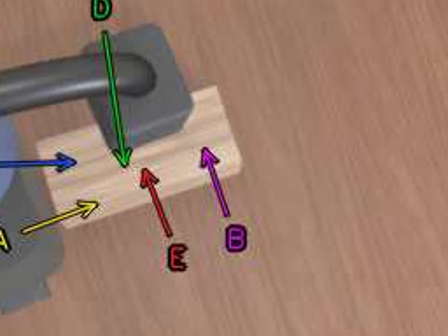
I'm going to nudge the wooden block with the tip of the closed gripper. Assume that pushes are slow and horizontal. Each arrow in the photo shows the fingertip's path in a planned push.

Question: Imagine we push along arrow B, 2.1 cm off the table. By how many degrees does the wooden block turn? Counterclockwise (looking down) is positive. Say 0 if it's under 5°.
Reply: 19
